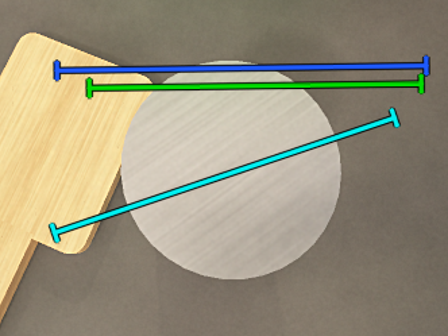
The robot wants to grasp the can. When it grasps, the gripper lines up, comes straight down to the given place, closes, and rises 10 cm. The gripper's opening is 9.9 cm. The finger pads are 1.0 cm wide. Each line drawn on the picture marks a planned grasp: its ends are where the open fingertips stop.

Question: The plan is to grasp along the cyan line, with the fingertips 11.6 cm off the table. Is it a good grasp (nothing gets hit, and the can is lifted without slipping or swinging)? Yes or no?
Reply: Yes
